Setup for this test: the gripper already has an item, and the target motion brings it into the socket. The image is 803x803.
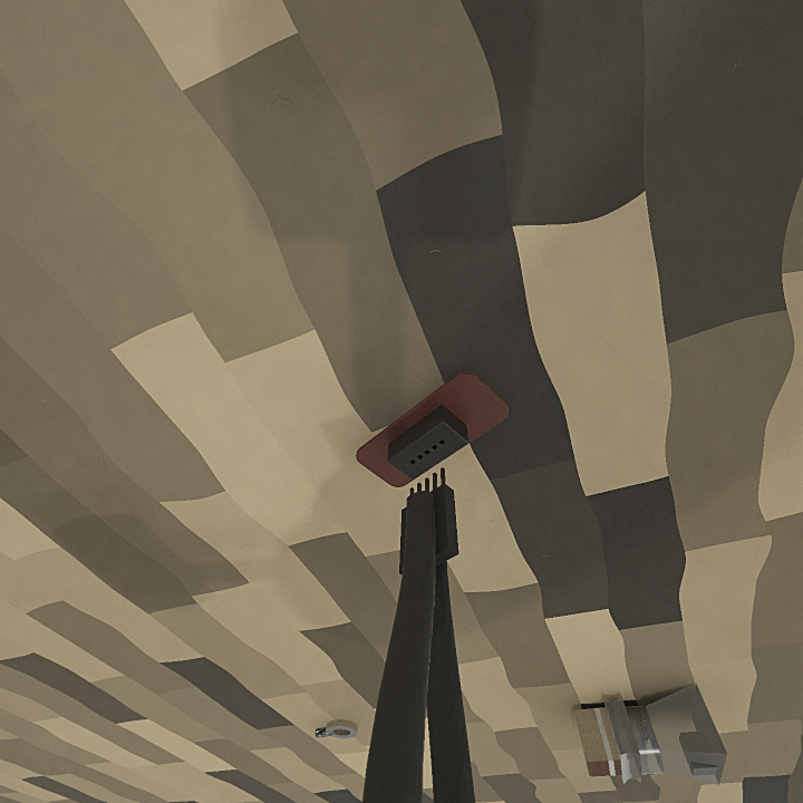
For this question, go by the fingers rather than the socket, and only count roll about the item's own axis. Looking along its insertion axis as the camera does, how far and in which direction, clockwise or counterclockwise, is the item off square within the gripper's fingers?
It's 26.5° counterclockwise off square in the fingers.
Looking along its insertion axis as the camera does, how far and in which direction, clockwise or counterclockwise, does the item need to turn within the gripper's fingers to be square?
It needs to turn 26.5° clockwise in the fingers.
